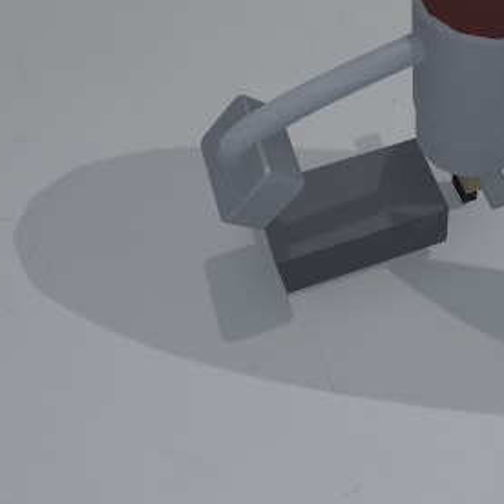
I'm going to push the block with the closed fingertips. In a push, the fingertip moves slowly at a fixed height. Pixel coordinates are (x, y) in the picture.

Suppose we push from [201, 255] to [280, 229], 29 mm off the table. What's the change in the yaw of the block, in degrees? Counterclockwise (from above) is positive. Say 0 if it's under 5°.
0
